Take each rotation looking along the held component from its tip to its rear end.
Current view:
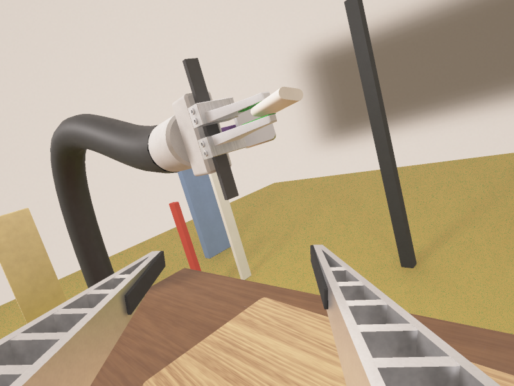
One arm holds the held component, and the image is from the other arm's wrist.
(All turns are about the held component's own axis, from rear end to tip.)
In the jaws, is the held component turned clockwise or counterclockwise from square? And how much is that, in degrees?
20° clockwise

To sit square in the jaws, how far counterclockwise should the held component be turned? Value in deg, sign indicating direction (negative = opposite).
20
